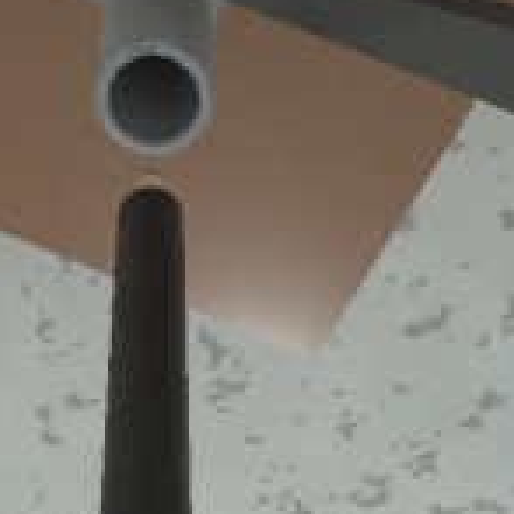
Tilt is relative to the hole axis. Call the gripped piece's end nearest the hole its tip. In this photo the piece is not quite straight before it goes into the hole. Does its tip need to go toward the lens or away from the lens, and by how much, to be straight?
Toward the lens, 2.4°
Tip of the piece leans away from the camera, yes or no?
Yes
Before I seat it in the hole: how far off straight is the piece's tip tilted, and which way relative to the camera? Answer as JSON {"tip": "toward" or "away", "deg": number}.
{"tip": "away", "deg": 2.4}
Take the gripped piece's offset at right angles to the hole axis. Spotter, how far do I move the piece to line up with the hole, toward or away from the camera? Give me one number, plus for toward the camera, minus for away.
+6.2 mm
